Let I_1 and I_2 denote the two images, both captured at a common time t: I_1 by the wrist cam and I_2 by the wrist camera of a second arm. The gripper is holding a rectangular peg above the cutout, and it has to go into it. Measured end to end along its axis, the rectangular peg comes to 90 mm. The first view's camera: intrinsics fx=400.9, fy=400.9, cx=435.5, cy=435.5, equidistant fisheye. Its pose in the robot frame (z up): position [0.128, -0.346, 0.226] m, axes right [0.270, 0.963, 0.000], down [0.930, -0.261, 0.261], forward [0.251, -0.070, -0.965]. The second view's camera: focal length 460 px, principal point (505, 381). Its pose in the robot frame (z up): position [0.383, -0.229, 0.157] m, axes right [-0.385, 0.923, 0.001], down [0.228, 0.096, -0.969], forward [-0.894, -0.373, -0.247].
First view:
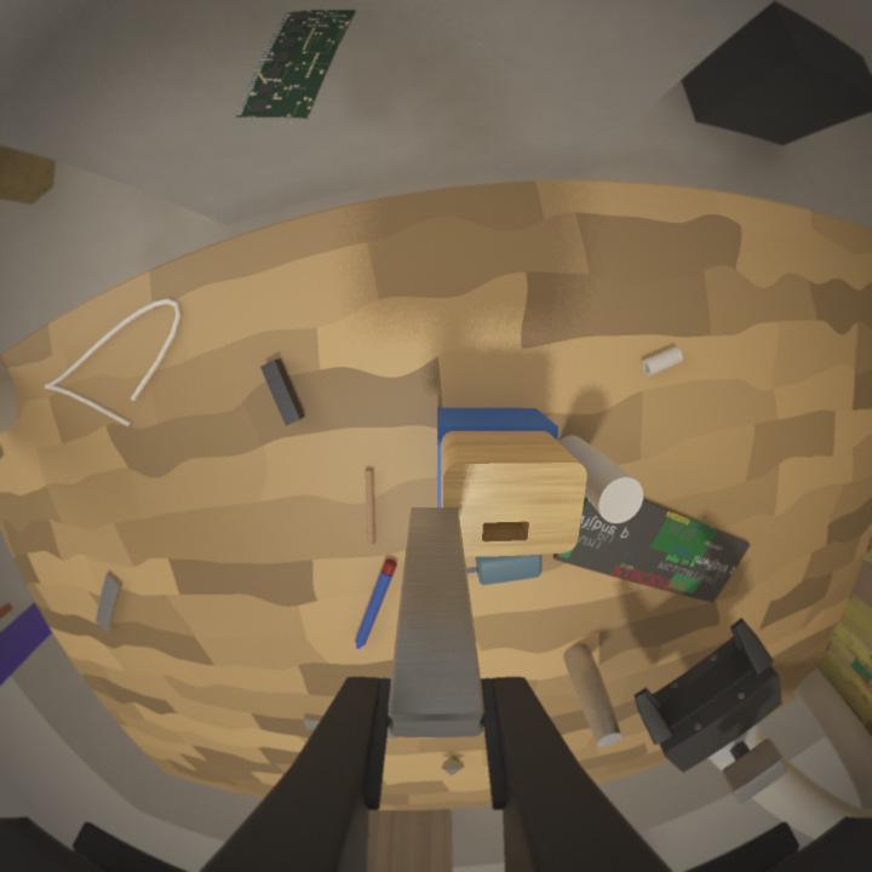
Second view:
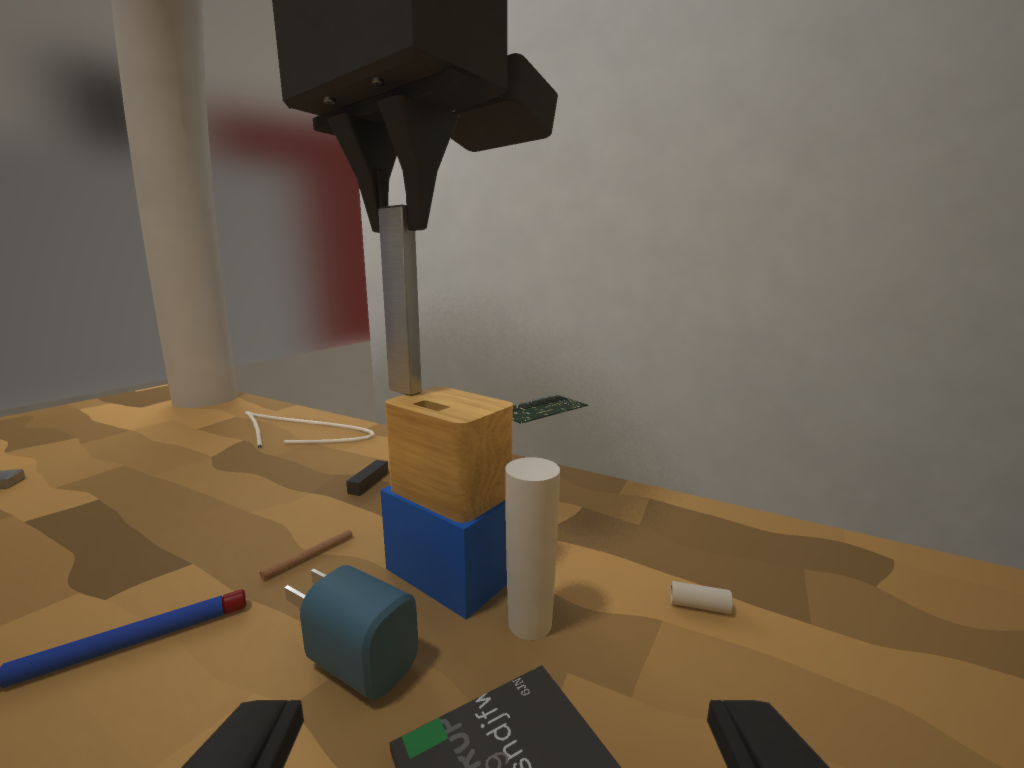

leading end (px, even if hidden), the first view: (434, 516)
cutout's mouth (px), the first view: (505, 531)
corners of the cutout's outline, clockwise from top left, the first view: (482, 522), (529, 521), (527, 540), (481, 541)
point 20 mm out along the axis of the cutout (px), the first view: (514, 559)
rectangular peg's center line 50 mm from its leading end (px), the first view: (435, 600)
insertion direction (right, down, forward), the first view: [0.00, -0.26, 0.97]
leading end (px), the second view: (405, 392)
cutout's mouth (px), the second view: (431, 405)
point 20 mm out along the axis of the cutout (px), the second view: (429, 363)
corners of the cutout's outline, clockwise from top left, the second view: (411, 403), (424, 400), (451, 406), (437, 411)
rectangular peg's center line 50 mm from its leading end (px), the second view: (400, 293)
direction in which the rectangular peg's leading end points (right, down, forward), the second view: [-0.01, 0.97, 0.25]
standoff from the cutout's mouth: 0.2 mm
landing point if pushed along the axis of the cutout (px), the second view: (405, 392)
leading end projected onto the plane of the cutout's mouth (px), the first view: (434, 515)

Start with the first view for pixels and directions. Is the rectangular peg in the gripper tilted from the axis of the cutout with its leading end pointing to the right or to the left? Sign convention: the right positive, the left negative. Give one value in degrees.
0

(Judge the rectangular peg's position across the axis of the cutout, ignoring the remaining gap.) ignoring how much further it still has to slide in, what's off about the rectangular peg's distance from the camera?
it's too close

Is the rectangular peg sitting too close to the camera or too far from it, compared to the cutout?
Too close

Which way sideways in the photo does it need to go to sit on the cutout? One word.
right

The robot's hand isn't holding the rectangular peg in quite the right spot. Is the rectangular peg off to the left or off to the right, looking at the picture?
It's off to the left.

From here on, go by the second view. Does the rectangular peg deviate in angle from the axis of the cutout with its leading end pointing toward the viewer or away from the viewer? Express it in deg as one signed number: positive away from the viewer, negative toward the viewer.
0

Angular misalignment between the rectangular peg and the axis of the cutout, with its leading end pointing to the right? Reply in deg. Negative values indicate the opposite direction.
0
